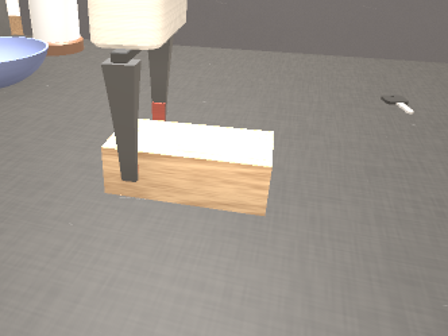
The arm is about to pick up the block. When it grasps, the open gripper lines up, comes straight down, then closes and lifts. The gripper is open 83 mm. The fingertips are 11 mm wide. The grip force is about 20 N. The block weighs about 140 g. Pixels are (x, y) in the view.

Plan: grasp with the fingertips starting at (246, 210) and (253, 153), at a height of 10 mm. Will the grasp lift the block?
Yes
